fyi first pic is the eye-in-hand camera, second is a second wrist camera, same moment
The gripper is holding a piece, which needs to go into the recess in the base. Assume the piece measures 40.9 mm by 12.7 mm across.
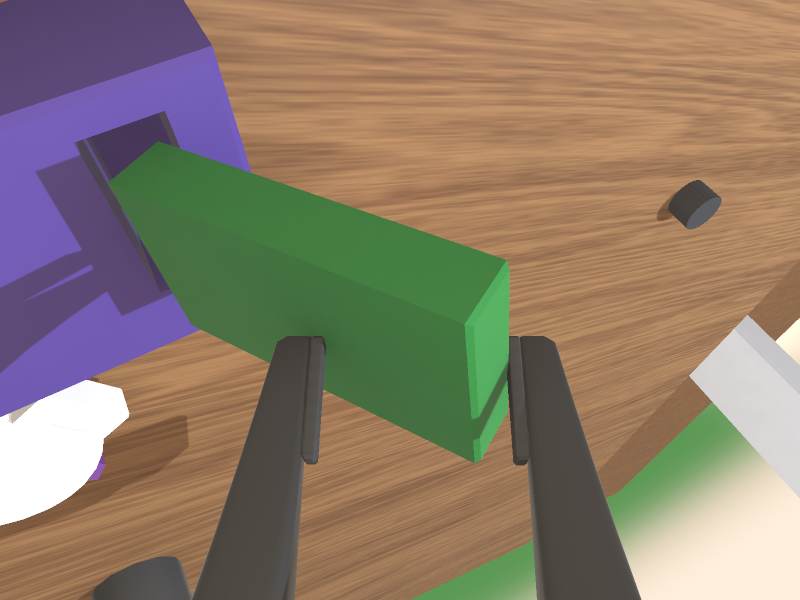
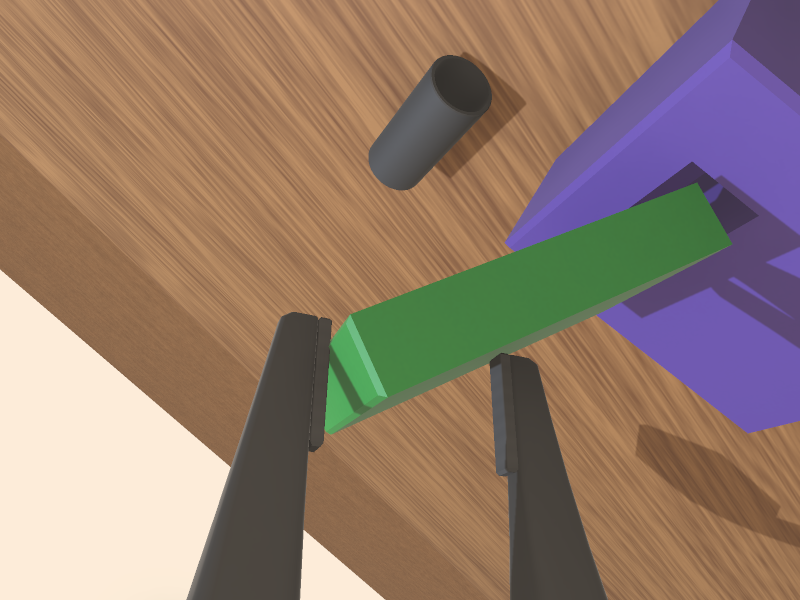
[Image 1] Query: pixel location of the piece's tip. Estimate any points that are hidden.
x=173, y=240
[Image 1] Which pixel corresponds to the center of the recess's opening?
x=162, y=212
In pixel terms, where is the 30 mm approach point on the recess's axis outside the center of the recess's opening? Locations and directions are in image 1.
x=209, y=319
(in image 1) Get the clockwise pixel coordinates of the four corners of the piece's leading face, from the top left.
x=110, y=182, x=153, y=146, x=222, y=284, x=189, y=318
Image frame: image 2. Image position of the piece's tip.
x=647, y=254
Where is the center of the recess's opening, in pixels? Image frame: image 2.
x=644, y=241
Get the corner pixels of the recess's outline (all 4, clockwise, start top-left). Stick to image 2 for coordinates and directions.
x=556, y=261, x=692, y=161, x=759, y=215, x=608, y=302
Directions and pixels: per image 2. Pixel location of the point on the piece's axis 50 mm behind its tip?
x=444, y=339
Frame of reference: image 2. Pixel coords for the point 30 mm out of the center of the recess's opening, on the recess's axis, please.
x=597, y=345
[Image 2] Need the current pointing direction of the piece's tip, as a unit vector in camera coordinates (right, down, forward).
[0.86, -0.33, 0.38]
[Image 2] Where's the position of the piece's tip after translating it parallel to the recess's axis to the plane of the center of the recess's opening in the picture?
x=654, y=236
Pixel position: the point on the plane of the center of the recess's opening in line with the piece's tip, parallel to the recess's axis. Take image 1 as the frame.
x=165, y=222
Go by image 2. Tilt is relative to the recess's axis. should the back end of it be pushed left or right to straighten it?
right
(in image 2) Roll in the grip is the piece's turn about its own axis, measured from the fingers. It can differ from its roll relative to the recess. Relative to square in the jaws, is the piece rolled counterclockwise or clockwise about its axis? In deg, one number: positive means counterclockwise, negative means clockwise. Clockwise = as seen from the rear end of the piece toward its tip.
11
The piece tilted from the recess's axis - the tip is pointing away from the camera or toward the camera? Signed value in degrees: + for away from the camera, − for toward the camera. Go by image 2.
8
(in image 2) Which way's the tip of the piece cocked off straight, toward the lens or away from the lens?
Away
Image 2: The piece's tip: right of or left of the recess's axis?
right
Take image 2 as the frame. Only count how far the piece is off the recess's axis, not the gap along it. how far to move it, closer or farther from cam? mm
farther, 2.5 mm
